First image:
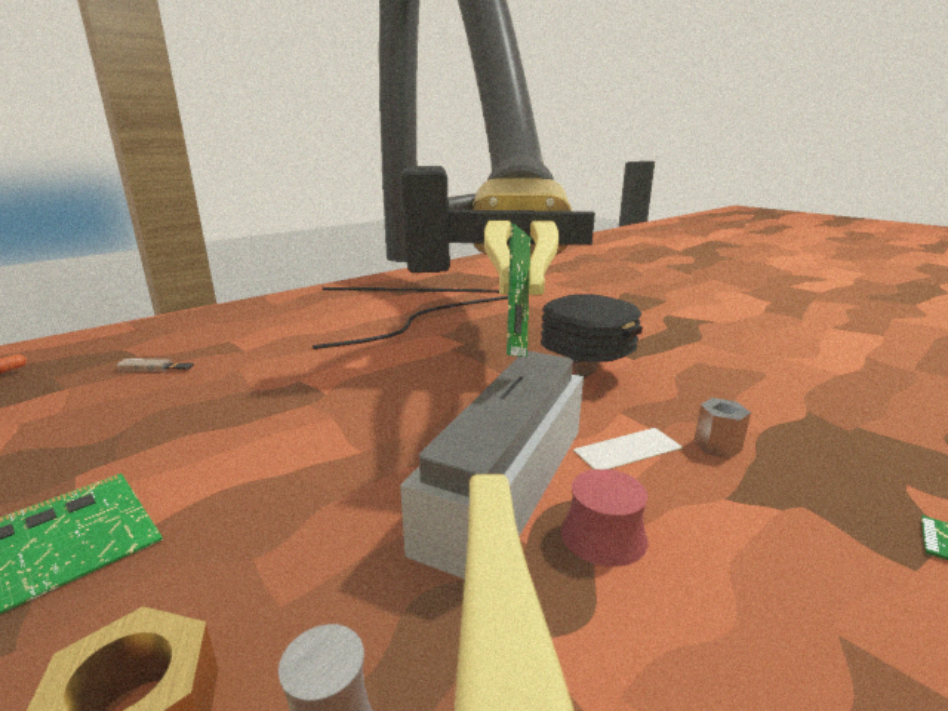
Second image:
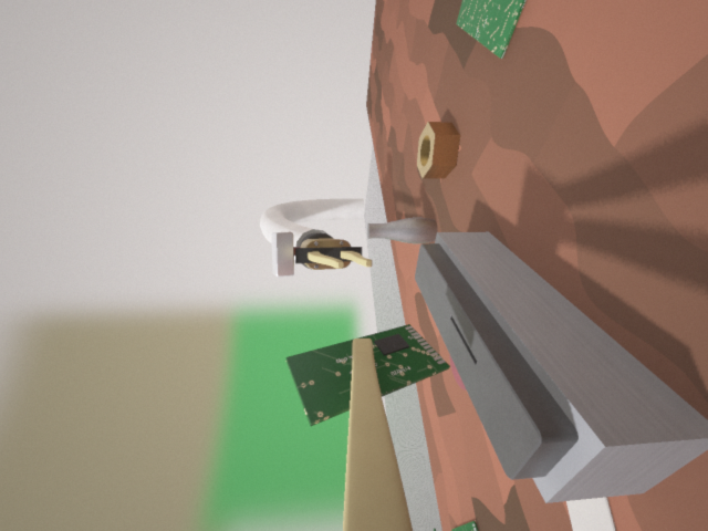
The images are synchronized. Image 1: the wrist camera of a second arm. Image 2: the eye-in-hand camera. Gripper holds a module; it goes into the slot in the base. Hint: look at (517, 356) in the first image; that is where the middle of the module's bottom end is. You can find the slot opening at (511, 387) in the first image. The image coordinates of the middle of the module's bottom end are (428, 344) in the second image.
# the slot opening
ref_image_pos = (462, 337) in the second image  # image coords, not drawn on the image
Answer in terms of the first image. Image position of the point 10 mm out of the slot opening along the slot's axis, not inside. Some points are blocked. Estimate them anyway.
(512, 367)
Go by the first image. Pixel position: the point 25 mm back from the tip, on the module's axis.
(519, 300)
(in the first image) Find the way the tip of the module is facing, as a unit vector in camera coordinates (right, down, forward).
[-0.03, 1.00, -0.03]
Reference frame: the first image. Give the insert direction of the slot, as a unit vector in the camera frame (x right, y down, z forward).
[0.00, 0.92, 0.39]
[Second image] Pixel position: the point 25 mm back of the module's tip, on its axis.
(379, 360)
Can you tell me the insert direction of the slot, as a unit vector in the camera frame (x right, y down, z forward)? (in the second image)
[1.00, -0.01, 0.09]
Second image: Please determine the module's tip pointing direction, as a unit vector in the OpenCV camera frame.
[0.87, -0.08, 0.49]
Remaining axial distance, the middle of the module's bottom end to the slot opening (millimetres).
15 mm
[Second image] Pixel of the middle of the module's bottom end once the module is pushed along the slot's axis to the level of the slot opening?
(462, 343)
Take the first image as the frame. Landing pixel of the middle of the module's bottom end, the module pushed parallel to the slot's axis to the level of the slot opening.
(516, 386)
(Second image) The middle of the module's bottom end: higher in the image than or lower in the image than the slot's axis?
Lower
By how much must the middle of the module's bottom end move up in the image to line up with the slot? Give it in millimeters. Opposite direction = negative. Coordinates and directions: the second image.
2
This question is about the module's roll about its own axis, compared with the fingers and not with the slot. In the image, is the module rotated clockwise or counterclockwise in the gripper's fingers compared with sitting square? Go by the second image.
clockwise
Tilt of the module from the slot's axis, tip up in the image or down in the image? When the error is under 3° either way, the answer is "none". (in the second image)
Up
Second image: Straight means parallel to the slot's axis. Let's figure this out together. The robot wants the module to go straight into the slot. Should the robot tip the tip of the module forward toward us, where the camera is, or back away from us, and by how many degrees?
Forward toward us, 22 degrees.
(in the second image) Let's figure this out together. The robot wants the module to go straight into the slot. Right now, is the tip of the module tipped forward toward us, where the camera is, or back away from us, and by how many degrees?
Back away from us, 22 degrees.
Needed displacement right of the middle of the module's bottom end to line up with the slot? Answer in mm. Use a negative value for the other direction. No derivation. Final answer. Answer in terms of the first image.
-2
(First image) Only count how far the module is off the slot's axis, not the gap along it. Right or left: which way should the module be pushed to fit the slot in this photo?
It should be pushed to the left.
